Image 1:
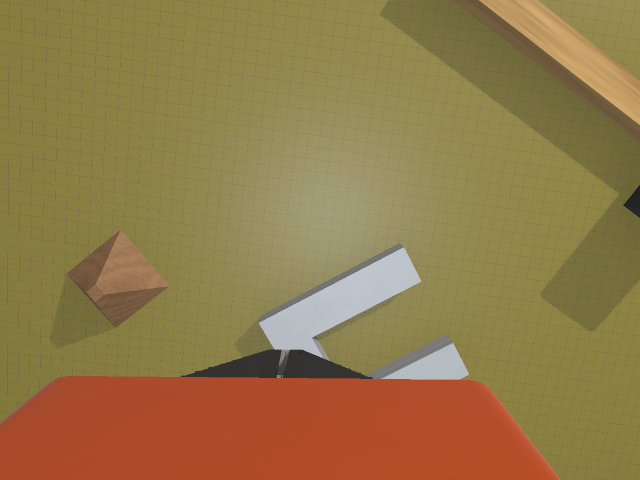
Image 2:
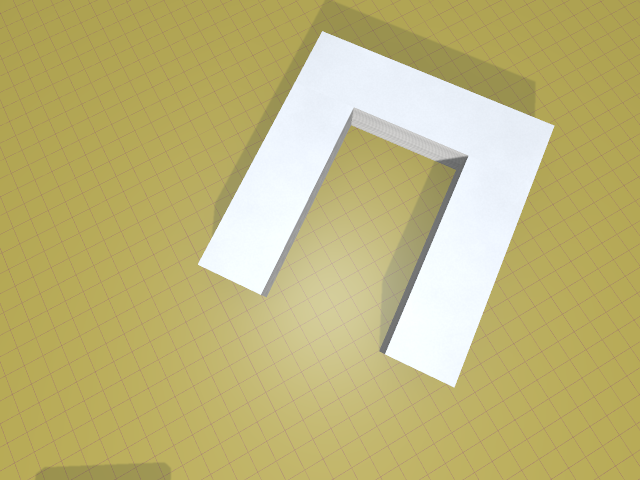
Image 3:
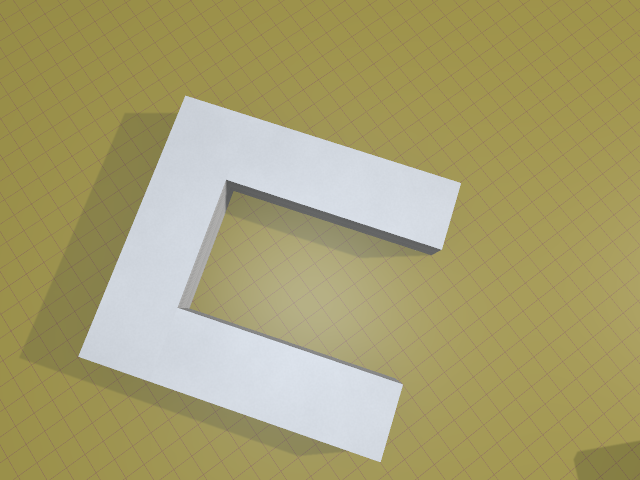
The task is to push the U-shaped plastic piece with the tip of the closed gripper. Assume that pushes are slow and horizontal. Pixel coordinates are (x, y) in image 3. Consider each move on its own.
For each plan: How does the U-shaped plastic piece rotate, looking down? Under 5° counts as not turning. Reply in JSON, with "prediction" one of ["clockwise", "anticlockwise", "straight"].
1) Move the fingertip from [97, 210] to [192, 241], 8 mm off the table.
{"prediction": "straight"}
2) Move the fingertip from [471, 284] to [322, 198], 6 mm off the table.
{"prediction": "anticlockwise"}
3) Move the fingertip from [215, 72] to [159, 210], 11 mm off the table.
{"prediction": "anticlockwise"}
